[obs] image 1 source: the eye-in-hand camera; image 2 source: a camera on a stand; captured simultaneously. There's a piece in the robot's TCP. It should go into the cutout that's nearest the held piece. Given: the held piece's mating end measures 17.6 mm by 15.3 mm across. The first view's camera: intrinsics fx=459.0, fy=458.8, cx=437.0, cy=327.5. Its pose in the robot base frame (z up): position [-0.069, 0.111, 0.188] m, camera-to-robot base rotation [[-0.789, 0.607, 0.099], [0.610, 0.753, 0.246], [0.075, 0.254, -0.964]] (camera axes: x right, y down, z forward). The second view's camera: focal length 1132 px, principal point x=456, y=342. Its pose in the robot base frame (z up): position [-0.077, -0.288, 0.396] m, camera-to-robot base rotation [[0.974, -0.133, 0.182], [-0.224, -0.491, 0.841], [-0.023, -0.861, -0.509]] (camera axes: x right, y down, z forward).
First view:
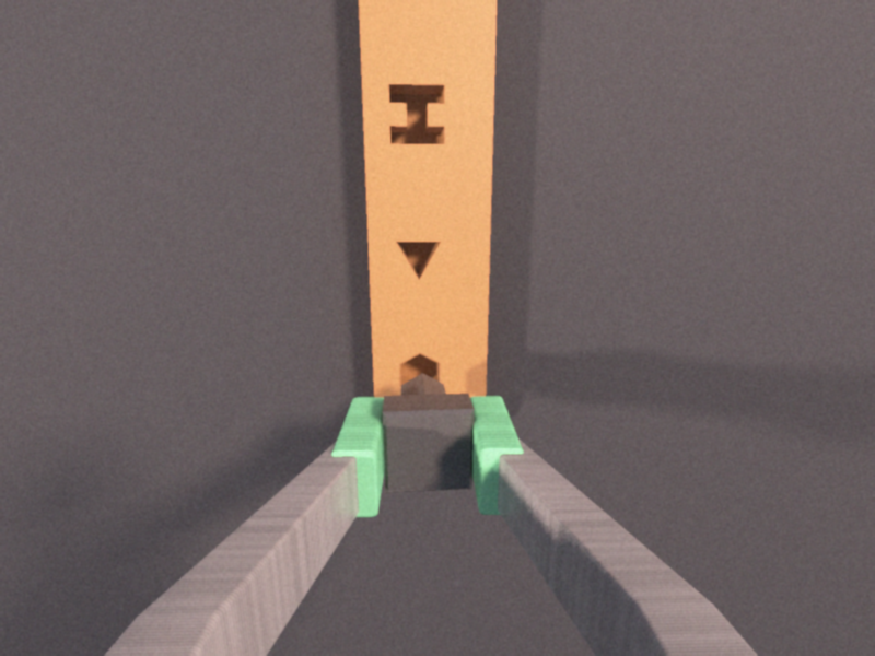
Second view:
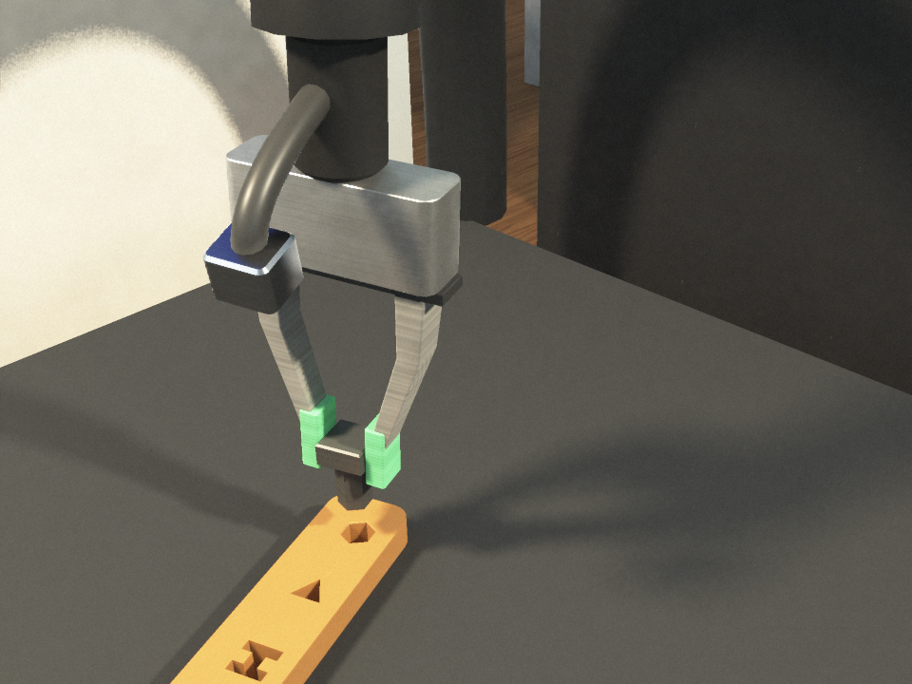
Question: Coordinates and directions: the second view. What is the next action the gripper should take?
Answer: It's lined up and straight, so push it straight in.
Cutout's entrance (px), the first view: x=420, y=375
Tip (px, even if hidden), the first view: x=422, y=395
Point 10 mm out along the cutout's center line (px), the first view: x=421, y=385
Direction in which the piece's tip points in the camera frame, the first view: [-0.08, -0.25, 0.96]
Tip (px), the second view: x=355, y=502
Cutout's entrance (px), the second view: x=358, y=531
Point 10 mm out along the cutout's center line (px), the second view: x=356, y=516
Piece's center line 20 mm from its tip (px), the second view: x=352, y=470
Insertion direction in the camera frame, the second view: [0.02, 0.86, 0.51]
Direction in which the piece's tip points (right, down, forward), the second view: [0.03, 0.86, 0.51]
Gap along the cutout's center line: 20 mm
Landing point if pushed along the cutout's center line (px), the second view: x=358, y=531
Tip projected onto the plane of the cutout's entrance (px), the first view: x=420, y=375
